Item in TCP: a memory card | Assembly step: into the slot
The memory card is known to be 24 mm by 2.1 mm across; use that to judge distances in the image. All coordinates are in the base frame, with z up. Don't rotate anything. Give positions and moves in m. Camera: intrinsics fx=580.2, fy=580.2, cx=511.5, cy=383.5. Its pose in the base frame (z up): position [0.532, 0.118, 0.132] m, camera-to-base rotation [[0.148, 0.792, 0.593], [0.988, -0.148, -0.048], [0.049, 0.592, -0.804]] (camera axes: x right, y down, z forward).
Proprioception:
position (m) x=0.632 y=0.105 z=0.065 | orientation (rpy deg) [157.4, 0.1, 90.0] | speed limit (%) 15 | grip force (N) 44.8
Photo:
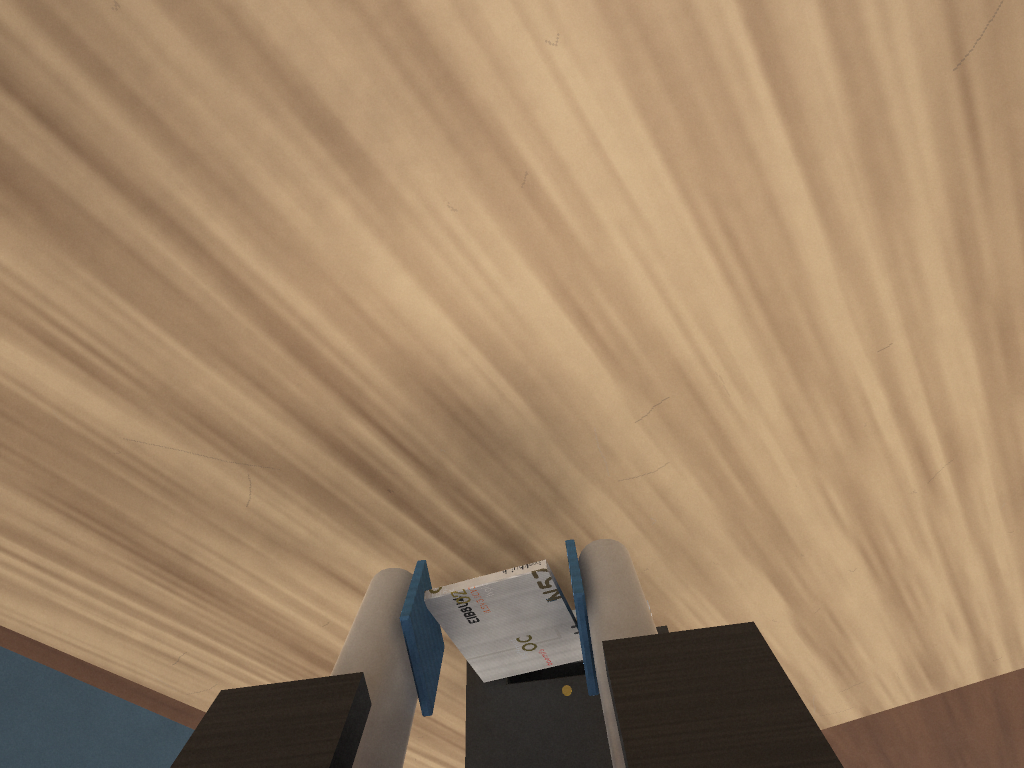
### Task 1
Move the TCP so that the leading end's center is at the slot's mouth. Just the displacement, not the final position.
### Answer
x=0.002 y=0.006 z=0.000
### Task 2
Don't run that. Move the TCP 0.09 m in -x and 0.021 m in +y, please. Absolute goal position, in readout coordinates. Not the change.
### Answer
x=0.542 y=0.126 z=0.065
